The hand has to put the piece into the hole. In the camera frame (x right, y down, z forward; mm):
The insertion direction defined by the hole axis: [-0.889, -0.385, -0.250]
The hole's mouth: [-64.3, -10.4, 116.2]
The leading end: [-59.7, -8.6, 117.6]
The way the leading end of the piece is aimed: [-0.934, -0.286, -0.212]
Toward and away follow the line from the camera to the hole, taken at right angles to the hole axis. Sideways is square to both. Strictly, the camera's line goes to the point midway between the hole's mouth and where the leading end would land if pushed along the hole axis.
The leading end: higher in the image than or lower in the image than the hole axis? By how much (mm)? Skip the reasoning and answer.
Higher, 0.2 mm
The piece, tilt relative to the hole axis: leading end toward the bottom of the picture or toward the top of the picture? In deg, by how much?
Down, 5.9°
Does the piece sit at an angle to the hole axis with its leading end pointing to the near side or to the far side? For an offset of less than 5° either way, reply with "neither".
neither
